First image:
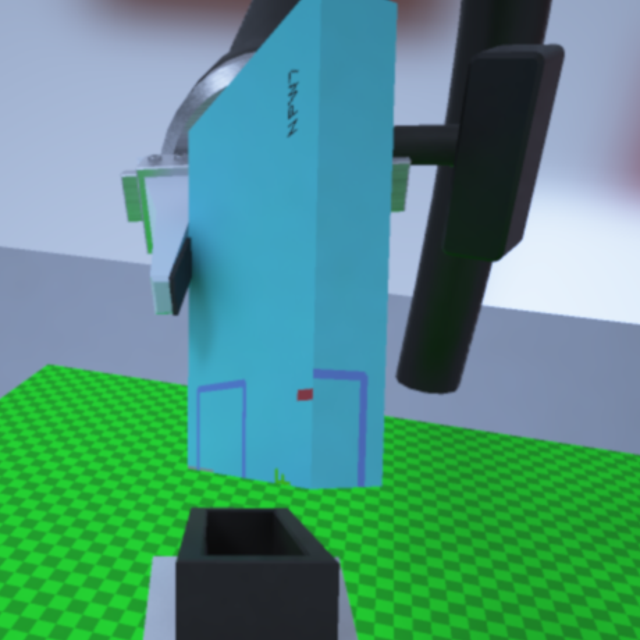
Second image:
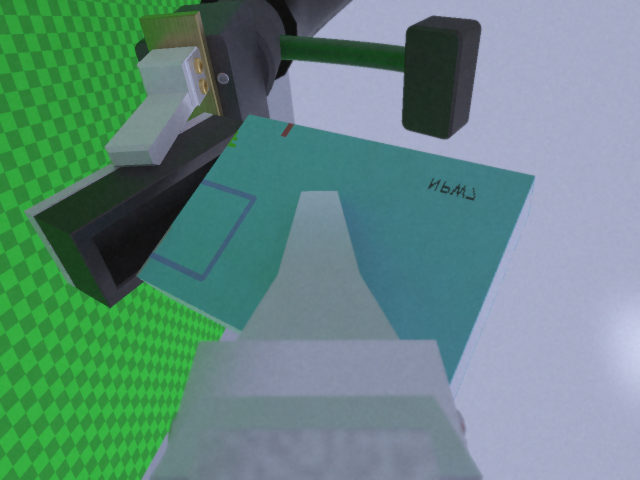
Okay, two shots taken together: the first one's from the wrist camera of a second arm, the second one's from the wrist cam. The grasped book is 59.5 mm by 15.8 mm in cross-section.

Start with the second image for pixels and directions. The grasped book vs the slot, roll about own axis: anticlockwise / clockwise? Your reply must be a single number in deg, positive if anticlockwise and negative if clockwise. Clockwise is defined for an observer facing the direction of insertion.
24
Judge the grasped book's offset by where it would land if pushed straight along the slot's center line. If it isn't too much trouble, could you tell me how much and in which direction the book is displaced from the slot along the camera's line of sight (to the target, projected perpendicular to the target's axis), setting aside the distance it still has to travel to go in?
3.4 mm toward the camera
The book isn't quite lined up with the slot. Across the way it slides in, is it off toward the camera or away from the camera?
toward
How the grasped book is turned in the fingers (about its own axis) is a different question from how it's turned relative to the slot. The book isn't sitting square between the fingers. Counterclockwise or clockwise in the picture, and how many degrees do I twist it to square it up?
Clockwise, 31°
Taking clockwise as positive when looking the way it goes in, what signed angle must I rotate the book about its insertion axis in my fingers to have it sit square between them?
31°
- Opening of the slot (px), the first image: (246, 527)
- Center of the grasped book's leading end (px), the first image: (268, 475)
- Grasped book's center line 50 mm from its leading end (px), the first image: (271, 247)
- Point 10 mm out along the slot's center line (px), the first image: (247, 483)
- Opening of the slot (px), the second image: (186, 207)
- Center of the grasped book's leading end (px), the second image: (209, 204)
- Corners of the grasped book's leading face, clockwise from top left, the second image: (249, 114), (268, 147), (168, 297), (135, 275)
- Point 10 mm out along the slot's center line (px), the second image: (208, 215)
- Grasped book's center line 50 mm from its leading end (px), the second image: (350, 254)
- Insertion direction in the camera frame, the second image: [-0.83, -0.29, 0.47]
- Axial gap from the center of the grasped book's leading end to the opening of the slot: 11.9 mm
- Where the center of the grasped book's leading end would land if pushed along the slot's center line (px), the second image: (183, 194)
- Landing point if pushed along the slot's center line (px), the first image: (267, 527)
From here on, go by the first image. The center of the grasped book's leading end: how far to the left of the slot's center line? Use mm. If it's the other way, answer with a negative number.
-4.9
